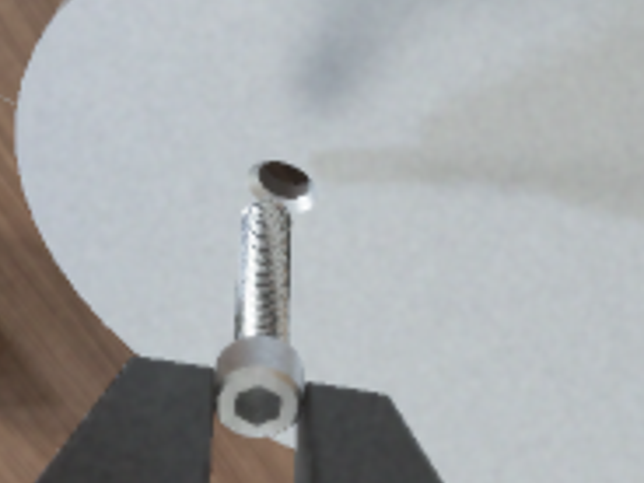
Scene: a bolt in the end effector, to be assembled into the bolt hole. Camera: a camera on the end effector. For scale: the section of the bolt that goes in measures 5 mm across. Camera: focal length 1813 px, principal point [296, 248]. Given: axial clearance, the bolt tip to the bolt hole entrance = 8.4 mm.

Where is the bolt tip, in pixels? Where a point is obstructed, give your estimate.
[266, 218]
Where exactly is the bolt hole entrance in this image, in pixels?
[281, 186]
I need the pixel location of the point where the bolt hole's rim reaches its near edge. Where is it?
[287, 170]
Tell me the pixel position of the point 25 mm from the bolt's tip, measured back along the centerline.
[259, 375]
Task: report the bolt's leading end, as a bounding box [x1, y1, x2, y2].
[241, 197, 291, 238]
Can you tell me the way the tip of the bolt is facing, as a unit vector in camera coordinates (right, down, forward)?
[0.01, -0.56, 0.83]
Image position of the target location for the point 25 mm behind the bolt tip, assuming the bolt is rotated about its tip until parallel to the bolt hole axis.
[188, 422]
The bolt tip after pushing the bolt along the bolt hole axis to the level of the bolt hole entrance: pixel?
[289, 157]
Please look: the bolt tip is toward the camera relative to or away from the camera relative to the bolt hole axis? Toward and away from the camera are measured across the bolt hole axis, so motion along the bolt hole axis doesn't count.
toward
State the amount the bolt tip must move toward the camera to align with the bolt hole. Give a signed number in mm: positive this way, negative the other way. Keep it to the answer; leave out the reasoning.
-4.8
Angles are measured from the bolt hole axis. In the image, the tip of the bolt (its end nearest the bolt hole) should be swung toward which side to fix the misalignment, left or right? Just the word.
right
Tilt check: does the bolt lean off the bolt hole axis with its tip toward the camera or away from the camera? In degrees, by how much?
away, 19.7°
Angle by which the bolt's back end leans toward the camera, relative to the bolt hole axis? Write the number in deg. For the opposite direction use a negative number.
19.7
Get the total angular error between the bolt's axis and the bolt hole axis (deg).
21.9°
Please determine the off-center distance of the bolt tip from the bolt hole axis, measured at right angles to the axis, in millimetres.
4.8 mm
